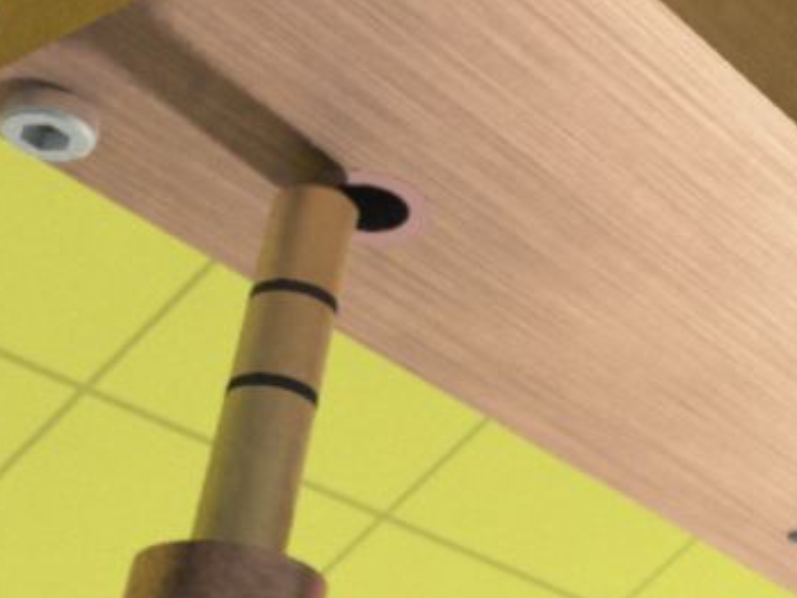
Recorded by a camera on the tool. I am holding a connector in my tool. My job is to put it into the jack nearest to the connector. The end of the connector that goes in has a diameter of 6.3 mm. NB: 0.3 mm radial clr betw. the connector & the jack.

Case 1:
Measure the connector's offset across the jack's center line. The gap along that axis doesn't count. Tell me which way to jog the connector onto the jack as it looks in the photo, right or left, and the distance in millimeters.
Right, 3.6 millimeters
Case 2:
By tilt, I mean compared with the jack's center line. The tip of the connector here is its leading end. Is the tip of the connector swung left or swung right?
It's swung right.
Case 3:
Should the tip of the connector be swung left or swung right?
It should be swung left.
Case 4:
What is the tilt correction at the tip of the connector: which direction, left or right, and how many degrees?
Left, 2°
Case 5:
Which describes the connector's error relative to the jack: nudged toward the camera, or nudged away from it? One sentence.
It's nudged toward the camera.
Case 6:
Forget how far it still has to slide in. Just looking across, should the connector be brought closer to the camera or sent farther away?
farther away
